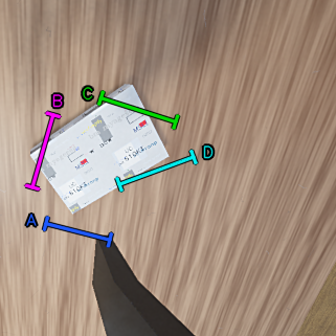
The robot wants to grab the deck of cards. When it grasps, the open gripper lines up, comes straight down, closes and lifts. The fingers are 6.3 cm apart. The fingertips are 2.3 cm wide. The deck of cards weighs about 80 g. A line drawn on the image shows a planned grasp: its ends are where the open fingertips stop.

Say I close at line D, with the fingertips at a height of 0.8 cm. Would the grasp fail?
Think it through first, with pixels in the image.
Open fingertips: (119, 184) and (193, 157)
Way in: a finger hits the deck of cards at (118, 176).
Answer: Yes.
